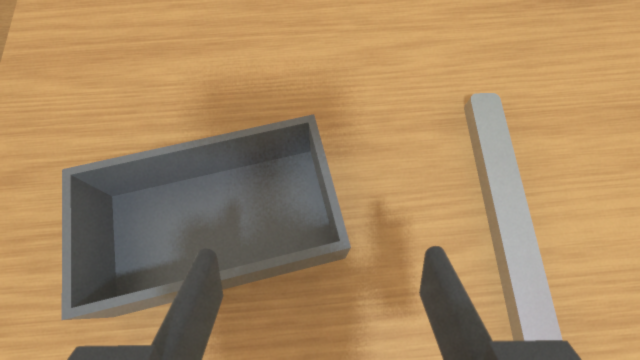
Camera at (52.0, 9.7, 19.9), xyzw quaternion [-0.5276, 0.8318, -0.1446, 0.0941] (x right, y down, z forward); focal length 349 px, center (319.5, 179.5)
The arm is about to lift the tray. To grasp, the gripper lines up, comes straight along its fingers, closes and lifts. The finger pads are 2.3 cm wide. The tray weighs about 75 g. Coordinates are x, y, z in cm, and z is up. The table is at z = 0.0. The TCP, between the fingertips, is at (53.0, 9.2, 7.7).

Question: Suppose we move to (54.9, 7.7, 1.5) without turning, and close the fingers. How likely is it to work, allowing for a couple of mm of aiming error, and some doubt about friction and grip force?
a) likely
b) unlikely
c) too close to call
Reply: b

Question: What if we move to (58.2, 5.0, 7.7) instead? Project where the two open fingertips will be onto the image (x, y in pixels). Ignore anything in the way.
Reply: (275, 106) and (443, 104)

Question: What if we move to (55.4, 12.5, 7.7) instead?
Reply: (108, 250) and (302, 247)

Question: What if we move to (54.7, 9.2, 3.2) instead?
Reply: (233, 246) and (376, 244)

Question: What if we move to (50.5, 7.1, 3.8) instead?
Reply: (310, 311) and (468, 309)

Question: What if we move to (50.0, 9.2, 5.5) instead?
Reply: (264, 353) and (446, 351)

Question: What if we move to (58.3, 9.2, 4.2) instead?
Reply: (203, 176) and (344, 174)

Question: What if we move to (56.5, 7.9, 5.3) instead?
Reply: (236, 190) and (390, 188)
